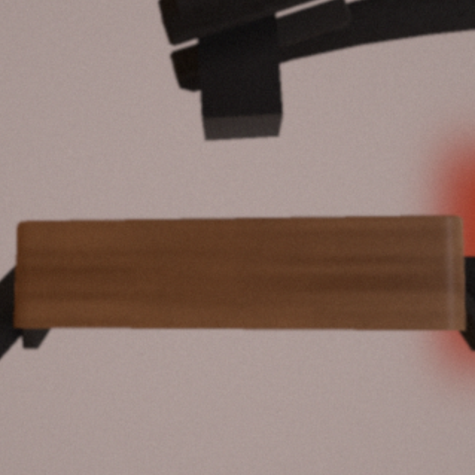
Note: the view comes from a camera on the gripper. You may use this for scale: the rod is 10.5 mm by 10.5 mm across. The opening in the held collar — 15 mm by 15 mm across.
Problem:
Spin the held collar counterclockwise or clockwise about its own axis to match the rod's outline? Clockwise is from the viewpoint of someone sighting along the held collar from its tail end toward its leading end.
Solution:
Clockwise

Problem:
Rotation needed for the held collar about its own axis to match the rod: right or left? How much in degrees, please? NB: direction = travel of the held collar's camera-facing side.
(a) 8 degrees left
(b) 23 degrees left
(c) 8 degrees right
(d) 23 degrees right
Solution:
c

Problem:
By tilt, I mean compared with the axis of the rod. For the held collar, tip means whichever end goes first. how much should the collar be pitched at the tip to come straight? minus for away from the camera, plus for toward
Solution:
-3°

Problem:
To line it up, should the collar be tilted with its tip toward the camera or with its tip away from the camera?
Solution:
Tilt it 3° with its tip away from the camera.

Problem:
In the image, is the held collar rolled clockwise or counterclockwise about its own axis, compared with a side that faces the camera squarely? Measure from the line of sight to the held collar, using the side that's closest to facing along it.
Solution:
Counterclockwise

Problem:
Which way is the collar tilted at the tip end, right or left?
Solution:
Right

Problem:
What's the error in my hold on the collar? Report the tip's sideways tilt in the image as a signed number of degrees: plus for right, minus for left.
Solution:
4°

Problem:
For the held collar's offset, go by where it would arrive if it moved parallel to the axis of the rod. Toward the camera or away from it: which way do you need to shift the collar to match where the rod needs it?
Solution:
Toward

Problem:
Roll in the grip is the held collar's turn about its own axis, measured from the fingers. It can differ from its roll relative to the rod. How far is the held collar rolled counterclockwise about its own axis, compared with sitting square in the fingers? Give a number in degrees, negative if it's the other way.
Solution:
6

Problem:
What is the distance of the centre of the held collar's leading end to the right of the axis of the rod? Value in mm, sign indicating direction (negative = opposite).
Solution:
1

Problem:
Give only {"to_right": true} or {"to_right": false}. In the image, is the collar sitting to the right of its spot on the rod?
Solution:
{"to_right": true}
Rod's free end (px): (242, 128)
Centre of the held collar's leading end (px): (254, 239)
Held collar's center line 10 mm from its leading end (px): (253, 312)
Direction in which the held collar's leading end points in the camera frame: [0.00, -1.00, 0.08]
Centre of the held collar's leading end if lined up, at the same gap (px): (249, 235)
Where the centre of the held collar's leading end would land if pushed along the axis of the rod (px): (247, 136)
